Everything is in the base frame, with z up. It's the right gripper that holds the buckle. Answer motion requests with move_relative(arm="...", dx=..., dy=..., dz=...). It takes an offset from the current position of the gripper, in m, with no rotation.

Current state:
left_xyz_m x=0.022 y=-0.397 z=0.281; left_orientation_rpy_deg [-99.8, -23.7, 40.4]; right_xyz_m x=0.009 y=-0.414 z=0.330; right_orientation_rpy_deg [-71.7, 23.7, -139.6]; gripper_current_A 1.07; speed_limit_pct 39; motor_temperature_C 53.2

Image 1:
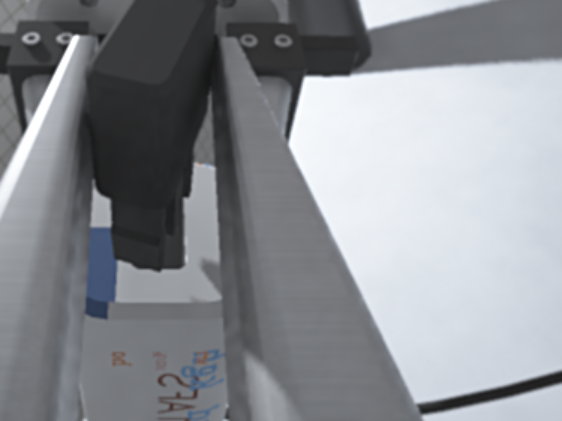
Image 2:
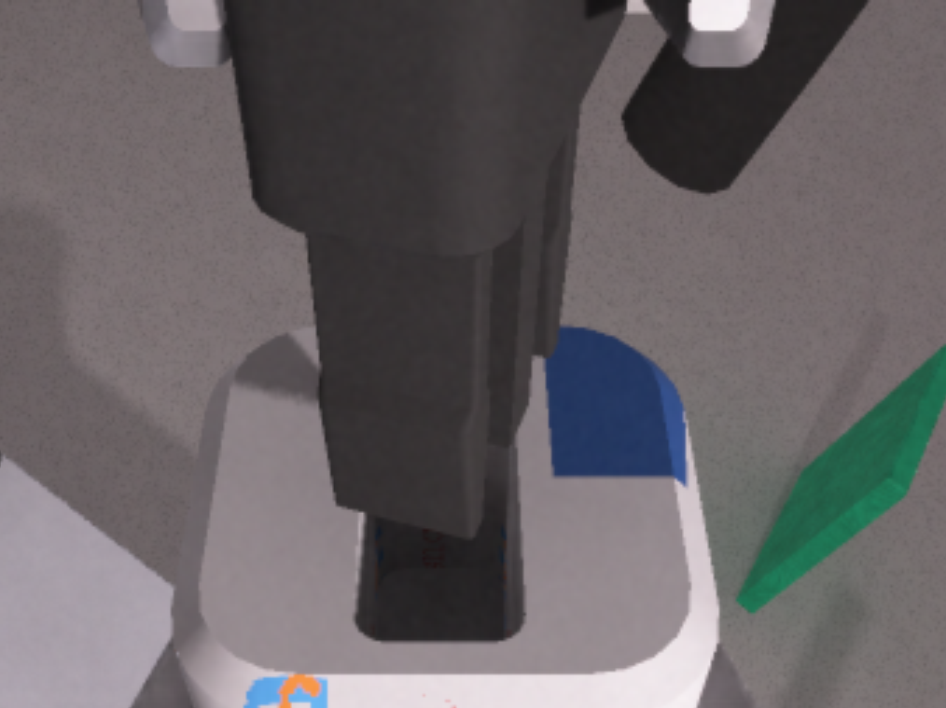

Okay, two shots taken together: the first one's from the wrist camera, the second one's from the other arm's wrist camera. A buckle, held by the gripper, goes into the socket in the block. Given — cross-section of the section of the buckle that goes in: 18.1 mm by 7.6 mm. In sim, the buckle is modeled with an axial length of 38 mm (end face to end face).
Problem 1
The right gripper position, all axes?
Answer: x=0.009 y=-0.414 z=0.330
